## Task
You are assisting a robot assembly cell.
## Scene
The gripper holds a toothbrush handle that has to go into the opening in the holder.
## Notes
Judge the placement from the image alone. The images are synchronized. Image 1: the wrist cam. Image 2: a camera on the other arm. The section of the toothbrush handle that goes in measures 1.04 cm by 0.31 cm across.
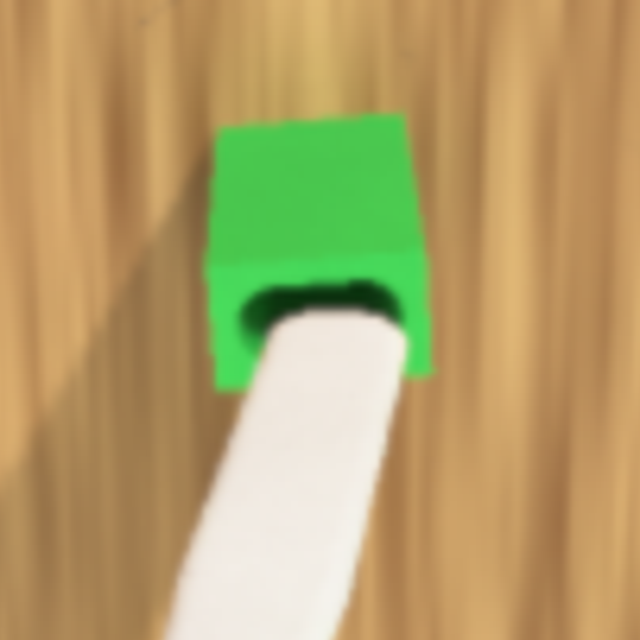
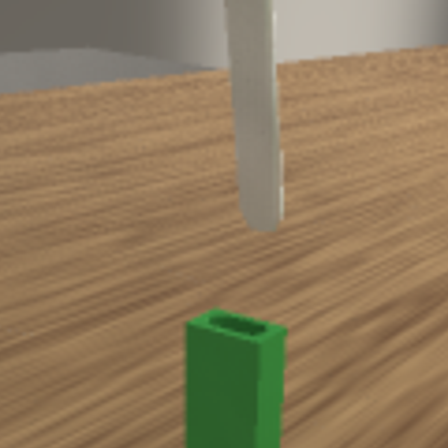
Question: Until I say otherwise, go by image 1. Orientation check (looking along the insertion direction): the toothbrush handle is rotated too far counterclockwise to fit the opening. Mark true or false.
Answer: False
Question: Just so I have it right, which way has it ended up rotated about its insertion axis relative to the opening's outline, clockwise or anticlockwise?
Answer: Clockwise
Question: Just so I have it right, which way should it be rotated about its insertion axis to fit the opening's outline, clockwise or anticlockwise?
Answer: Anticlockwise
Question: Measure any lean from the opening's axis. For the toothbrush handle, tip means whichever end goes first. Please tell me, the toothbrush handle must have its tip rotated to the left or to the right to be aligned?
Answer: To the left.
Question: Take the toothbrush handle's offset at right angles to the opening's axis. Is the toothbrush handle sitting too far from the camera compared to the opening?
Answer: No
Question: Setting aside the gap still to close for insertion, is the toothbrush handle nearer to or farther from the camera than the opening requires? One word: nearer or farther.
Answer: nearer
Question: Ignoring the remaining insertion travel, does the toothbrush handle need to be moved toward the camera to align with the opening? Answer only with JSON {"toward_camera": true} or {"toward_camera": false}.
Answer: {"toward_camera": false}
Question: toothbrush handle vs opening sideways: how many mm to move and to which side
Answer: 2 mm, left
